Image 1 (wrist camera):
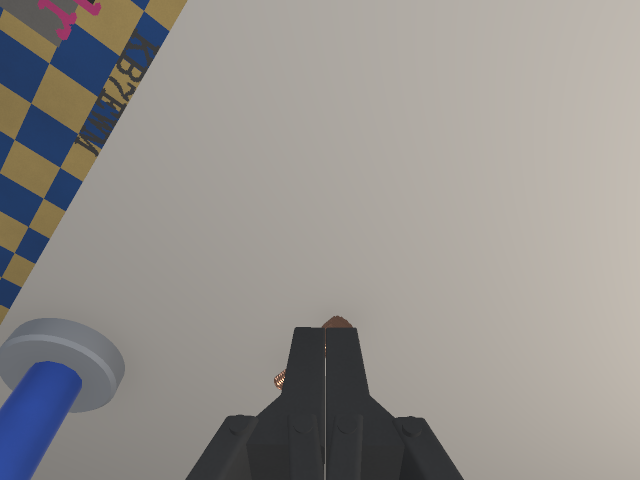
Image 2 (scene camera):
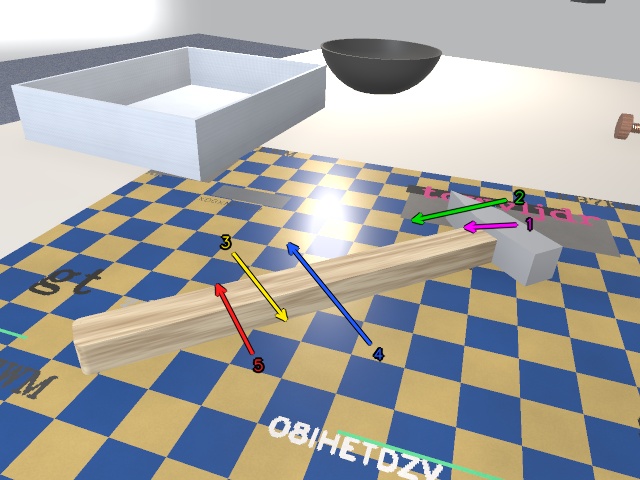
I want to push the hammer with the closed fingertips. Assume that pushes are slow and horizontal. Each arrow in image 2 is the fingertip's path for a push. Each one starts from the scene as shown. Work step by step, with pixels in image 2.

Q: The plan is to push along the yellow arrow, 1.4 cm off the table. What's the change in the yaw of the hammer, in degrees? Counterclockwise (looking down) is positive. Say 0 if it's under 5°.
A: Center of mass: [476, 244]
Path: [233, 253] to [285, 319]
Looking along the push, its line passes 14.8 cm right of the center of mass.
Pushing on the right turns it counterclockwise.
Answer: 17

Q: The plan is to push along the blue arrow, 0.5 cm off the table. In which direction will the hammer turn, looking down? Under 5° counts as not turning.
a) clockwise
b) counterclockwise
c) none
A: Center of mass: [476, 244]
Path: [370, 343] to [289, 244]
Looking along the push, its line passes 11.1 cm left of the center of mass.
Pushing on the left turns it clockwise.
Answer: a

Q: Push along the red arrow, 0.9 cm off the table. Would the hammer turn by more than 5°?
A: Center of mass: [476, 244]
Path: [252, 353] to [217, 285]
Looking along the push, its line passes 16.9 cm left of the center of mass.
Pushing on the left turns it clockwise.
Answer: Yes
